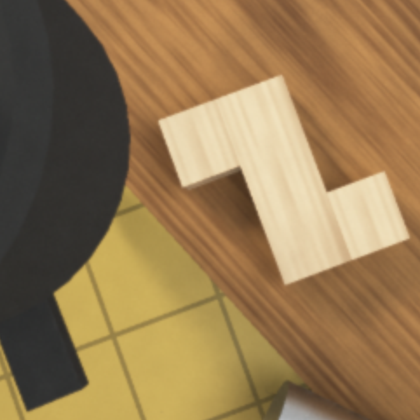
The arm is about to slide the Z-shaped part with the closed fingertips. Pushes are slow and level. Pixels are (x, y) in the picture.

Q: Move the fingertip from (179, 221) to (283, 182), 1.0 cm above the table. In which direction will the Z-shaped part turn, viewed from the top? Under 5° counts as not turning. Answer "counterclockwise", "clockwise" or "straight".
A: straight
